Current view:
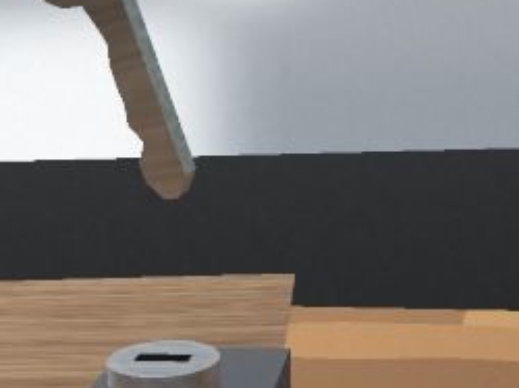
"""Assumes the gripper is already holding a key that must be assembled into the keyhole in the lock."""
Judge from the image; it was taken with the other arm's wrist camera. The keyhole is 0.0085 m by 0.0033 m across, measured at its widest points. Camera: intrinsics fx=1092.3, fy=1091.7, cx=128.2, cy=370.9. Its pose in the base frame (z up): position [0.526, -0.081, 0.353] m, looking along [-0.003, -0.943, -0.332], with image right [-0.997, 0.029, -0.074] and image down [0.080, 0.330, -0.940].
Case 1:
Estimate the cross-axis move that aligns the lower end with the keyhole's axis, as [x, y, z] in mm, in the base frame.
[3.5, -0.5, 0.0]
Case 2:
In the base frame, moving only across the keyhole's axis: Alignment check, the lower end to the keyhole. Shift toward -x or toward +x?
+x
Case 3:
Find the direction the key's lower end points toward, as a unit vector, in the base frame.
[-0.28, -0.06, -0.96]
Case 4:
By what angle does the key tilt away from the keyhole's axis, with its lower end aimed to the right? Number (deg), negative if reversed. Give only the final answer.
16
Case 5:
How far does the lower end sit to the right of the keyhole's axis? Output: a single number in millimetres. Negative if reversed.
4
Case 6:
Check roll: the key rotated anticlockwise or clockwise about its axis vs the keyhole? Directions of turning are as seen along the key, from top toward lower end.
clockwise
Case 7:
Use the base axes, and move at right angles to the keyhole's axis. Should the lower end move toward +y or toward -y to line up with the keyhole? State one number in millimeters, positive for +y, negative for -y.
0
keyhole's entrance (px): [163, 358]
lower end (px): [176, 194]
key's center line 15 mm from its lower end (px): [140, 96]
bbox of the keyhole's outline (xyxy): [133, 354, 192, 362]
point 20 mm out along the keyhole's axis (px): [154, 228]
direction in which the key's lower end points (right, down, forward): [0.35, 0.86, 0.38]
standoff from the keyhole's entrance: 25 mm
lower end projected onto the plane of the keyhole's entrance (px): [186, 357]
